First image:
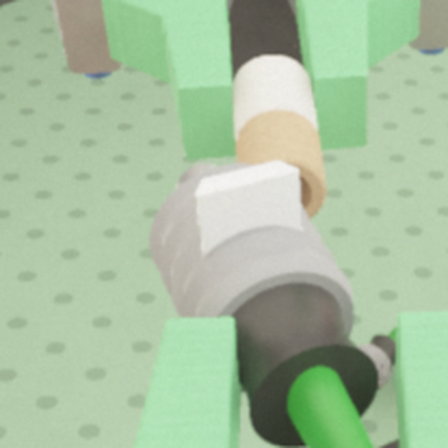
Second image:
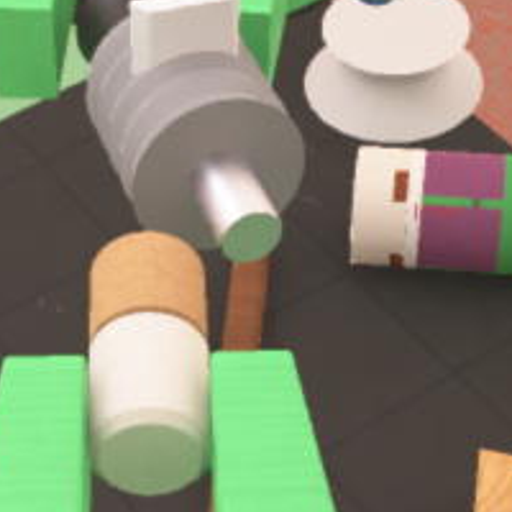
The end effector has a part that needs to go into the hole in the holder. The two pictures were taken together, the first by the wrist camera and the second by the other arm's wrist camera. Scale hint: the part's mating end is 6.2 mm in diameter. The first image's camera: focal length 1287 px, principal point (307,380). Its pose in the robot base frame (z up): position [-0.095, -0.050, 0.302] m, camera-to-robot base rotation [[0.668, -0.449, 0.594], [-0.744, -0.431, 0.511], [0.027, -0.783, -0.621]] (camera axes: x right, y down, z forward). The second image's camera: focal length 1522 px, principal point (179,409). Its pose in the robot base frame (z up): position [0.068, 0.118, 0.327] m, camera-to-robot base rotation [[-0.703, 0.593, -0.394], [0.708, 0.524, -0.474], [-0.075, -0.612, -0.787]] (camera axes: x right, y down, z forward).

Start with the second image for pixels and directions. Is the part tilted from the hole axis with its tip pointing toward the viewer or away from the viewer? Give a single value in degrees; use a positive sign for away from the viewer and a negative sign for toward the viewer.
2
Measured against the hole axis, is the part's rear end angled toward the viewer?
yes
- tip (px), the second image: (251,237)
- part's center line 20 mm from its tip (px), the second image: (187,117)
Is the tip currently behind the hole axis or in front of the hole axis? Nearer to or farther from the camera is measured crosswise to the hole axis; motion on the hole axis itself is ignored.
in front
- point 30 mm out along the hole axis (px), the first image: (302,369)
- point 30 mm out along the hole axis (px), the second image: (144,94)
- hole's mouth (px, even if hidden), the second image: (147,273)
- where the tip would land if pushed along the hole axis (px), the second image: (252,243)
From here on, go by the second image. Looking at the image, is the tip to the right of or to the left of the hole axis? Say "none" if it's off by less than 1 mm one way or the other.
right
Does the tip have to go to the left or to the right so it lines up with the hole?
left
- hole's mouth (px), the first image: (283,195)
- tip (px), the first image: (200,184)
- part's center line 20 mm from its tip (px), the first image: (254,285)
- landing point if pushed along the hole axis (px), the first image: (200,179)
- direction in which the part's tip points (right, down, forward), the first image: [-0.35, -0.65, 0.67]
